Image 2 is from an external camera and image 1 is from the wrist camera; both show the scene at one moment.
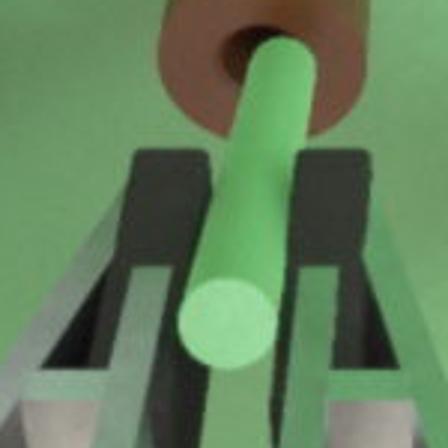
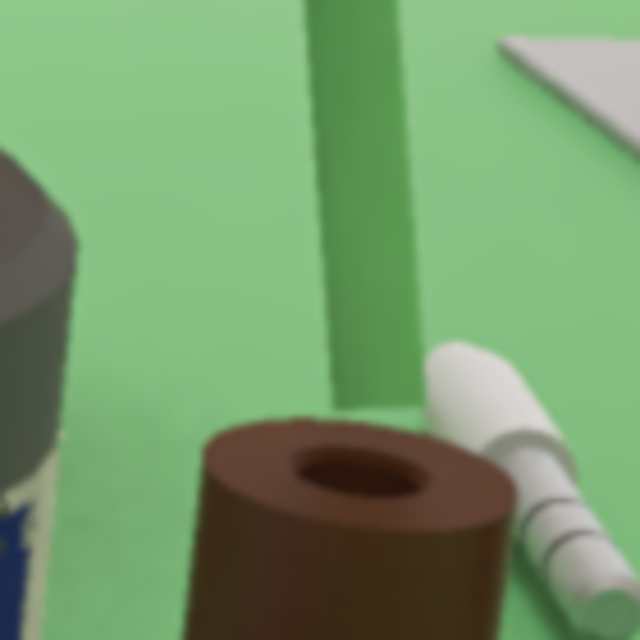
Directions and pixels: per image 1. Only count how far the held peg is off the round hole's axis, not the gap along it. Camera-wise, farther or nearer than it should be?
Nearer
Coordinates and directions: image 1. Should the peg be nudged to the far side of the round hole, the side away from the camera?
Yes
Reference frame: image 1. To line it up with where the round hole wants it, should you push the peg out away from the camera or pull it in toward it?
Push out
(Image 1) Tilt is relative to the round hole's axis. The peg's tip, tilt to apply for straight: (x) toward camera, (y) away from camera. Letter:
x
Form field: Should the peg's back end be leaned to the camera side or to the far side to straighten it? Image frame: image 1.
The back end should be leaned 21° to the far side.
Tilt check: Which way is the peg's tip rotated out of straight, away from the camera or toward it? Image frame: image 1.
The tip is rotated 21° away from the camera.
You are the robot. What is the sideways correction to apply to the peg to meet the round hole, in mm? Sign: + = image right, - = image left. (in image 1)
-2.2 mm
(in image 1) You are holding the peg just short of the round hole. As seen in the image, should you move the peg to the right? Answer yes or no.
No
